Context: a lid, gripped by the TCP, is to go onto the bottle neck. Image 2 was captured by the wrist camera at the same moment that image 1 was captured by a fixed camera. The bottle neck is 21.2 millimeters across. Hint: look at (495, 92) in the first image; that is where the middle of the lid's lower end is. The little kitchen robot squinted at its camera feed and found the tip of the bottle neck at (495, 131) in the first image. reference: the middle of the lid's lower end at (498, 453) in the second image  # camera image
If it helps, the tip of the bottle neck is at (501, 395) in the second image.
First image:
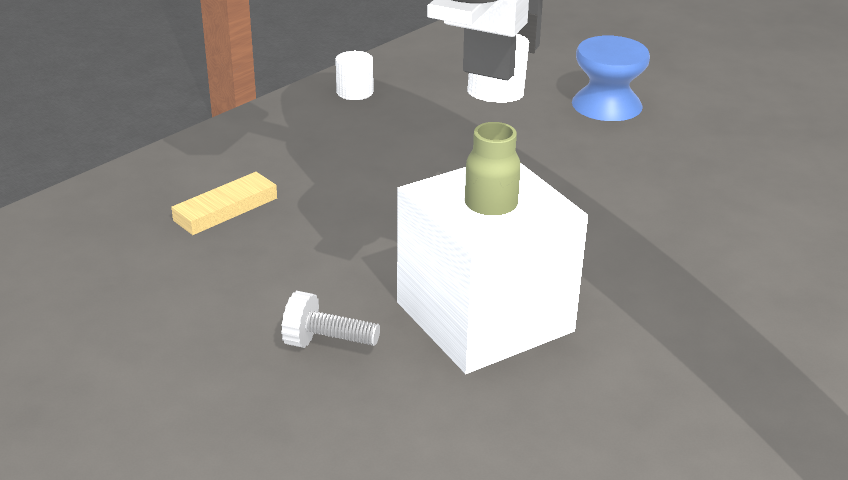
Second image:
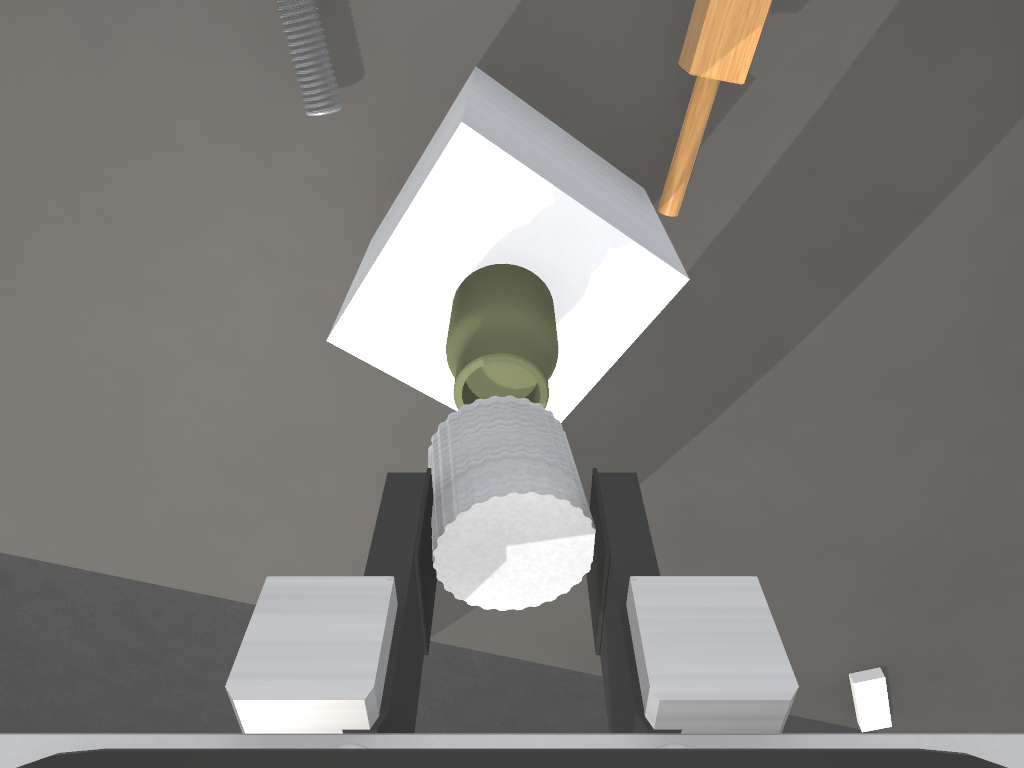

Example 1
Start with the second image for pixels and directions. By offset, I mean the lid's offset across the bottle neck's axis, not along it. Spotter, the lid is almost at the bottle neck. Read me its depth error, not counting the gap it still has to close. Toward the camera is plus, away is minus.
+1.0 mm
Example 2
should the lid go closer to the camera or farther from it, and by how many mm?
farther from the camera, 1.0 mm
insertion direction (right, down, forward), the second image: [0.00, -0.55, 0.84]
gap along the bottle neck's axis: 21.5 mm
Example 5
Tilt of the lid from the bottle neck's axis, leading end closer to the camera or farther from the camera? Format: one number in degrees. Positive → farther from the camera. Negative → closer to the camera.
1
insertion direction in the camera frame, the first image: [-0.01, 0.82, 0.57]
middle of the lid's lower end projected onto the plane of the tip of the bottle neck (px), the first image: (493, 131)
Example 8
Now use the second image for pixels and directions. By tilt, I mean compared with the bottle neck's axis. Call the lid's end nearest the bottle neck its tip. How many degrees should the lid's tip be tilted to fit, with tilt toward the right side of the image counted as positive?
7°
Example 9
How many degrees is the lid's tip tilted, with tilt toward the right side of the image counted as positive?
-7°
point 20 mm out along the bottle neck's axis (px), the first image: (497, 95)
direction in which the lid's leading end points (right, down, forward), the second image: [-0.13, -0.54, 0.83]
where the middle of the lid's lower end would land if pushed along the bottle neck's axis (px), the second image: (500, 391)
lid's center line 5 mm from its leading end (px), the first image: (496, 82)
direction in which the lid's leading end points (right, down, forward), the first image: [-0.06, 0.88, 0.46]
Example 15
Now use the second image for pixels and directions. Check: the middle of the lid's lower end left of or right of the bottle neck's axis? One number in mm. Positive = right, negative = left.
-0.3
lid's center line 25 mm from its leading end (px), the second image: (515, 547)
